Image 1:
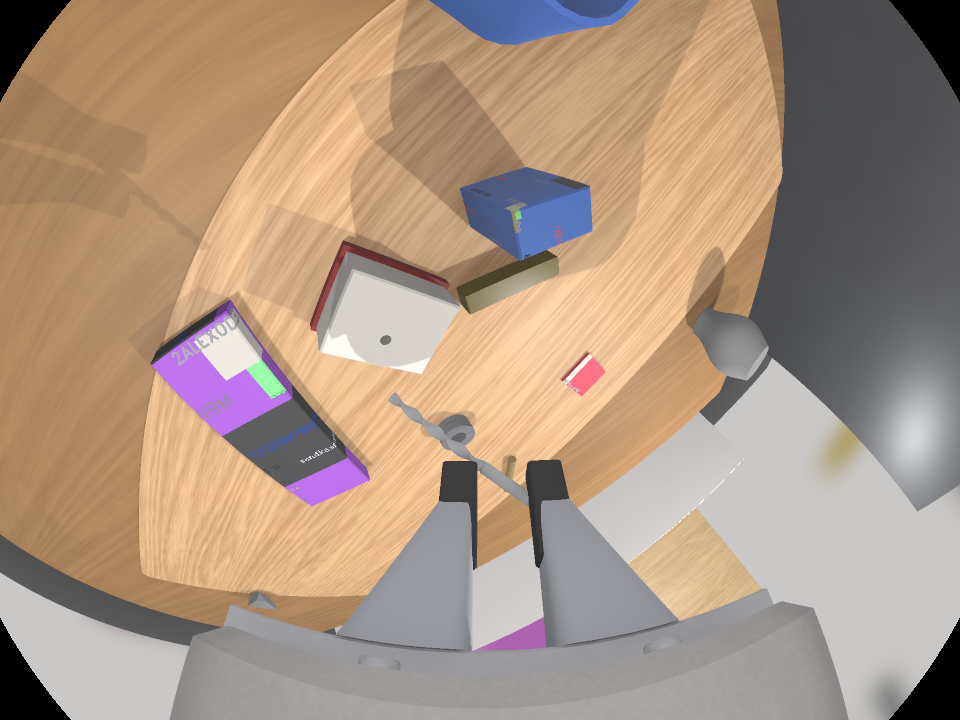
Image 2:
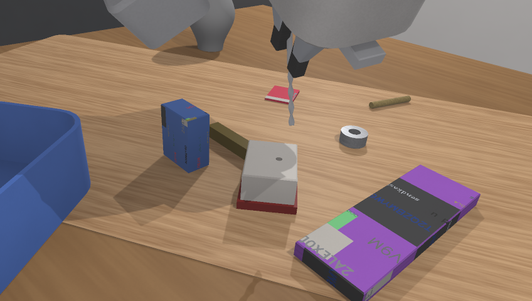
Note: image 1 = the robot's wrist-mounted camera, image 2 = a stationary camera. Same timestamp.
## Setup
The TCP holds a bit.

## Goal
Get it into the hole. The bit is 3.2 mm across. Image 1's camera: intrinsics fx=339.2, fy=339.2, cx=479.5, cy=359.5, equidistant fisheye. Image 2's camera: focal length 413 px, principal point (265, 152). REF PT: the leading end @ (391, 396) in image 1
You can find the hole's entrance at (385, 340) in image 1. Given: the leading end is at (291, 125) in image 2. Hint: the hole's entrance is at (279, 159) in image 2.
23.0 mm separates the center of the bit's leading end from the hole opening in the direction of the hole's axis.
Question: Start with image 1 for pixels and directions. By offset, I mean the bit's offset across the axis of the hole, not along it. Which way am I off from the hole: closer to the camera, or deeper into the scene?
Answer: Deeper into the scene.

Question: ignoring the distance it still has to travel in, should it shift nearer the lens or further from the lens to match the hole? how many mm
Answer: nearer the lens, 2 mm

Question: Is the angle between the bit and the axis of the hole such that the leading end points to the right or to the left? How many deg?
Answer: 26° left

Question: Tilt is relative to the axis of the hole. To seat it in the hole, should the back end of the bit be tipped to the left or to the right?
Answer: left

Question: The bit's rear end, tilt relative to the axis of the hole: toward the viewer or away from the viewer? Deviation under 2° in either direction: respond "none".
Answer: away
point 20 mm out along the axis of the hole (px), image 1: (401, 378)
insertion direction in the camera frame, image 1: [-0.43, -0.58, 0.69]
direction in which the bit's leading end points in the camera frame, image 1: [-0.79, -0.50, 0.35]
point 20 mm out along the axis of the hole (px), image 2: (282, 128)
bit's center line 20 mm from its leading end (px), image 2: (290, 88)
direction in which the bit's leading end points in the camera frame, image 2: [0.03, 1.00, 0.04]
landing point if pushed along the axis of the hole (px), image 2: (287, 161)
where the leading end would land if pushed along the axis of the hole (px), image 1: (375, 350)

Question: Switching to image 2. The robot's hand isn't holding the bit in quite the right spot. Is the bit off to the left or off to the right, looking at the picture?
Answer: It's off to the right.

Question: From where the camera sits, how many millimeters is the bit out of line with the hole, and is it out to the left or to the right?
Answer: 5 mm, to the right
